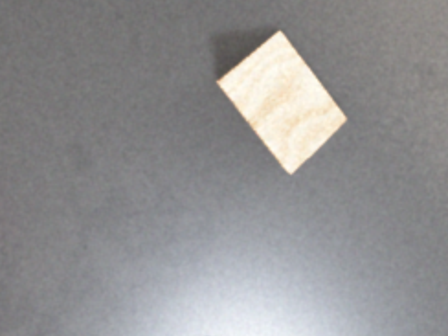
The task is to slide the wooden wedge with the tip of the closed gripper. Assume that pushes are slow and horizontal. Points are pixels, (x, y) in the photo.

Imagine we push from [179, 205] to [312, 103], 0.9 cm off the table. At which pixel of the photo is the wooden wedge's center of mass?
[275, 107]

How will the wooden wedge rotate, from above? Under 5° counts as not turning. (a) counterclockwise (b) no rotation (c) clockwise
a
